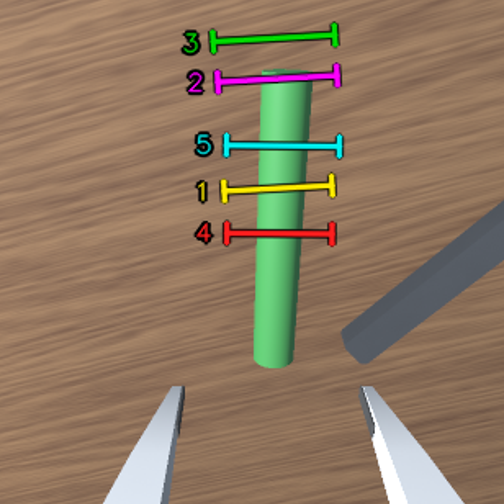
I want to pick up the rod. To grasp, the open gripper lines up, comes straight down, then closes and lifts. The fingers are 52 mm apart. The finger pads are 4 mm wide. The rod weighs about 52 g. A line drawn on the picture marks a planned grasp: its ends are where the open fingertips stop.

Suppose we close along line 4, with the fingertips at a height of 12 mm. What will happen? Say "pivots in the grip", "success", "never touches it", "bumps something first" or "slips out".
success
